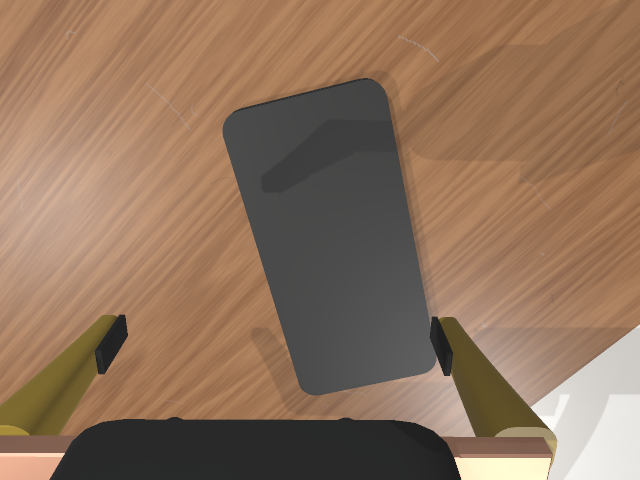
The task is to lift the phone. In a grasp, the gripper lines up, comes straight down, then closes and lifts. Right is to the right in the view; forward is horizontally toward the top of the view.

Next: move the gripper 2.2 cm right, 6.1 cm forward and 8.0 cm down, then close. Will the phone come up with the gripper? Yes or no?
No

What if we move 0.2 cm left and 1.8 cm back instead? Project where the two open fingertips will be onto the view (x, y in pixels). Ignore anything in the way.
(127, 373) and (419, 374)

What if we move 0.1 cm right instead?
(130, 324) and (433, 326)

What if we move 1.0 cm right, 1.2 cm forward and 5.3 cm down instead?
(192, 229) and (430, 231)

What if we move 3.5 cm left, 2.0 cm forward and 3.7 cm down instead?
(57, 223) and (318, 225)

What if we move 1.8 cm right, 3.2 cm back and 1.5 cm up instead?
(183, 441) and (489, 442)
